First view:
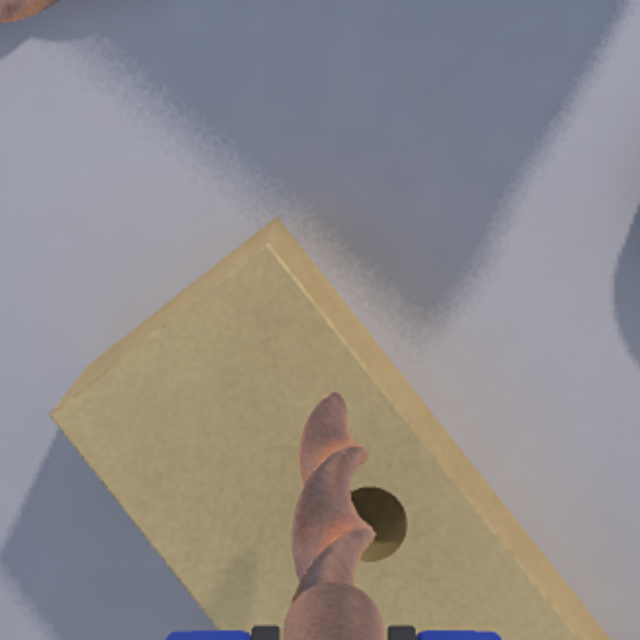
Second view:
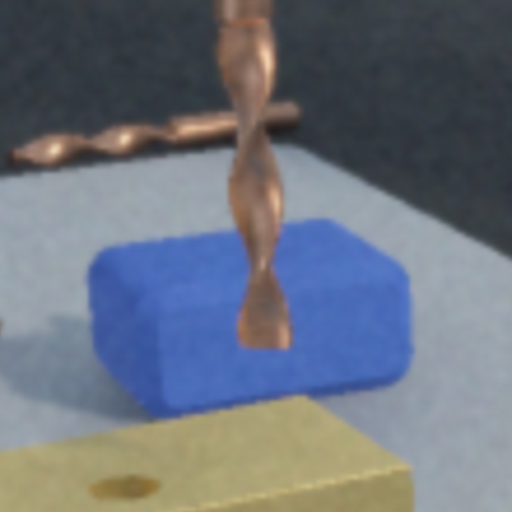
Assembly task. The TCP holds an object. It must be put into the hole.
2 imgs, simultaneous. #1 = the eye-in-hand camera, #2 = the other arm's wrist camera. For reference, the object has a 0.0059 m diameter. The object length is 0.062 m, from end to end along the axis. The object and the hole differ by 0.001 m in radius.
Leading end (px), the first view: [333, 424]
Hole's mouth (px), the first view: [369, 524]
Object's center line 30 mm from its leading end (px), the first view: [333, 590]
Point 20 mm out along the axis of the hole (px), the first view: [377, 626]
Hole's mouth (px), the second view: [124, 488]
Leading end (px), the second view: [266, 345]
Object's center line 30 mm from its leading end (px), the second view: [246, 64]
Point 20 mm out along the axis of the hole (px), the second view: [107, 311]
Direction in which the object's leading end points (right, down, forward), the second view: [0.03, 0.91, 0.41]
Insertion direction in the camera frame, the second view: [0.03, 0.91, 0.41]
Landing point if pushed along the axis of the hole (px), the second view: [275, 481]
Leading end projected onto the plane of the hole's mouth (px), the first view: [333, 372]
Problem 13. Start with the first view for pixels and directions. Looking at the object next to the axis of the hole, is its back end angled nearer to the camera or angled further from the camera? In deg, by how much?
0°
